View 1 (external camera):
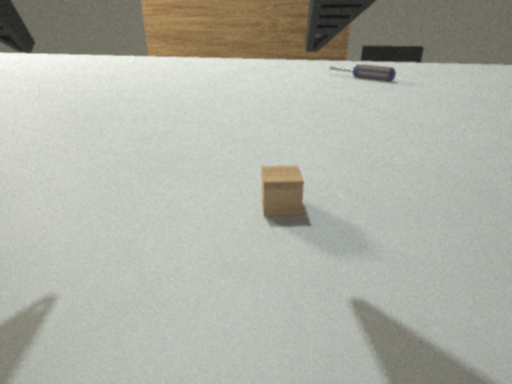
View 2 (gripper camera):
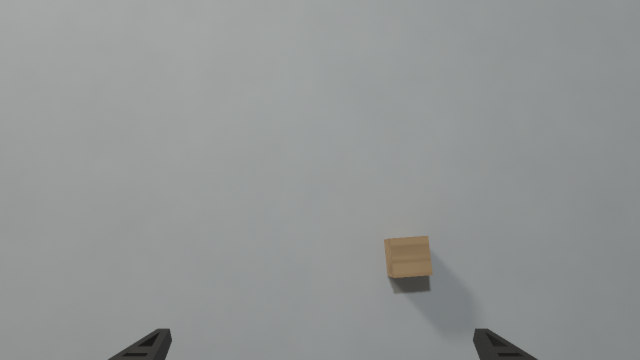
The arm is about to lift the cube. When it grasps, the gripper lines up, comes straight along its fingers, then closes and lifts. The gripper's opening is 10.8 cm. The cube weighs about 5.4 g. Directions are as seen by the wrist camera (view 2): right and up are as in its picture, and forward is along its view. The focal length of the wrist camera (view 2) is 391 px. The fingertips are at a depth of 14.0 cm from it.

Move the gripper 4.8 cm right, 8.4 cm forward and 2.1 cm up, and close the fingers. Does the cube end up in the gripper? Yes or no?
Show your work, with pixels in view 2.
Open fingertips: (310, 240) and (499, 240)
Their height above the table: 0.8 cm
Way in: clear.
The fingers overlap it by 1.8 cm from their tips.
Width at the pads: 2.1 cm
Once gripped, the pads press on it head-on.
Weight: about 5.4 g
Center of mass: (407, 256)
The pads can hold that.
Answer: Yes

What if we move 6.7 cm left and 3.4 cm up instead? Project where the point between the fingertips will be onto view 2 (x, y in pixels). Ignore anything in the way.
(134, 239)
